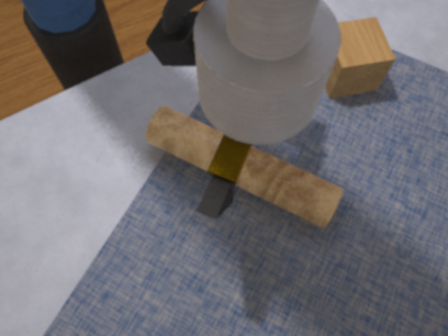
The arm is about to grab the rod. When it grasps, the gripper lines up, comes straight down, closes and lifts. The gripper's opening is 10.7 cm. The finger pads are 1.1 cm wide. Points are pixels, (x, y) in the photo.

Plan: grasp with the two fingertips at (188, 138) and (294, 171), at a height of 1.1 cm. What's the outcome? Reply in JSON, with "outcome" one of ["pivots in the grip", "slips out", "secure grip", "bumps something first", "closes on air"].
{"outcome": "bumps something first"}
